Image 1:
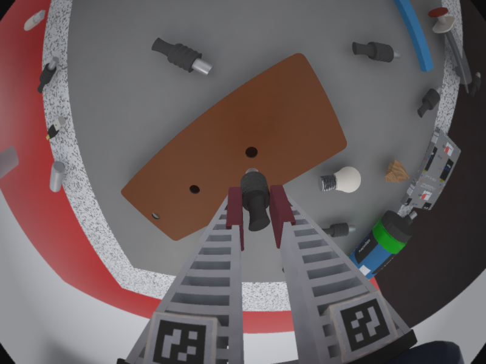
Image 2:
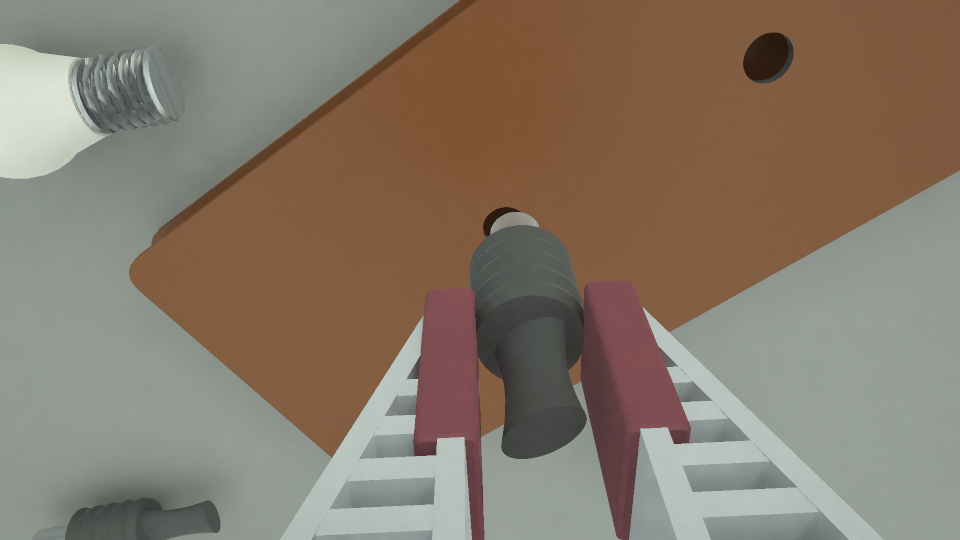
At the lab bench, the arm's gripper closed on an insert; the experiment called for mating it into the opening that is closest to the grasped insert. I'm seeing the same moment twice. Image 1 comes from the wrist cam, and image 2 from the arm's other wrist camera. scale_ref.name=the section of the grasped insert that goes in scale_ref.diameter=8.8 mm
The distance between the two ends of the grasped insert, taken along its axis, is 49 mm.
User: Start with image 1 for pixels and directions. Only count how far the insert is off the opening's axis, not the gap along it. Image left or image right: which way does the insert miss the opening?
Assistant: Image left
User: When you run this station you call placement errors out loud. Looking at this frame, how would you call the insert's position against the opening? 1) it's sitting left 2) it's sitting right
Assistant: 1
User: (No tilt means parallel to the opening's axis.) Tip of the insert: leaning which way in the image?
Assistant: Left
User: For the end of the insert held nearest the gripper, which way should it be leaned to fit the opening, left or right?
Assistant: left
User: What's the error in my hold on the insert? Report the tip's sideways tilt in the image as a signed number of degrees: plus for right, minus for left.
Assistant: -2°
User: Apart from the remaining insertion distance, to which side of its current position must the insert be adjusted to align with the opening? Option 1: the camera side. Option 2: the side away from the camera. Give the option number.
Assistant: 1
